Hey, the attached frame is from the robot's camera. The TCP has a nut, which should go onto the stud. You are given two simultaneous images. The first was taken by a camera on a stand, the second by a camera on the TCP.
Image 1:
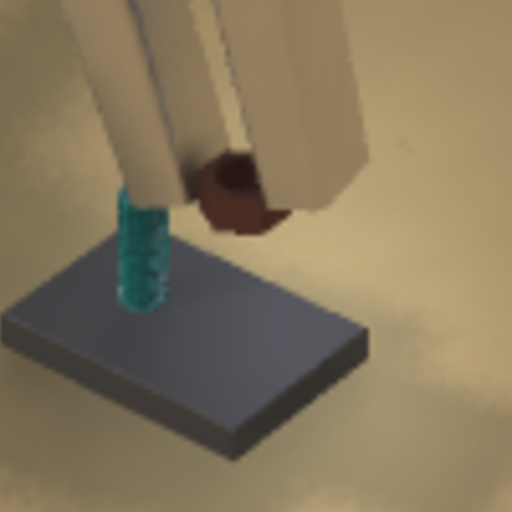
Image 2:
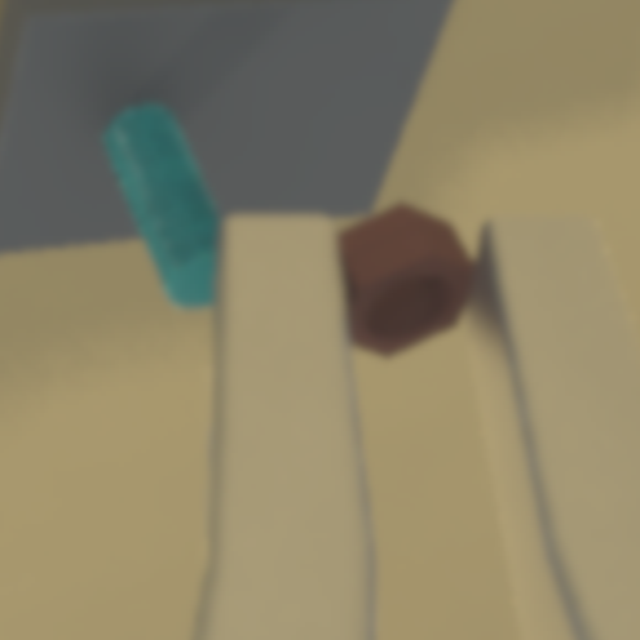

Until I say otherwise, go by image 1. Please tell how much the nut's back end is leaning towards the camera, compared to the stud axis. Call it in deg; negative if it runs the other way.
0

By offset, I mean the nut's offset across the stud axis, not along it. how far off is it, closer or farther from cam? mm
closer, 5.6 mm

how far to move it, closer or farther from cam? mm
farther, 5.6 mm

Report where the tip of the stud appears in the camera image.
(143, 192)

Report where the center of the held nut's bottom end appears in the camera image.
(243, 211)

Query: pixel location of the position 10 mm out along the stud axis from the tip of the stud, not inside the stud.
(143, 120)

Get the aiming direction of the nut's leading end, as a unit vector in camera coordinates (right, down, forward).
[0.02, 0.76, 0.65]

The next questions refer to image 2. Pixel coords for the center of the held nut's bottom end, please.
(380, 252)

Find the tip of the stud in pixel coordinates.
(205, 283)

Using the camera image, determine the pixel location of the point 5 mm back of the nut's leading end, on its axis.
(409, 306)

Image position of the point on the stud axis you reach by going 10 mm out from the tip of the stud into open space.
(255, 398)

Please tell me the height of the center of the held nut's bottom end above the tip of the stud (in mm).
1.3

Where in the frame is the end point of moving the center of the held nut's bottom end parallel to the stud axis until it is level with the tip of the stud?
(373, 238)

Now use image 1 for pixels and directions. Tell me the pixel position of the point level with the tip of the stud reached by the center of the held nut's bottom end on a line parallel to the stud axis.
(243, 221)
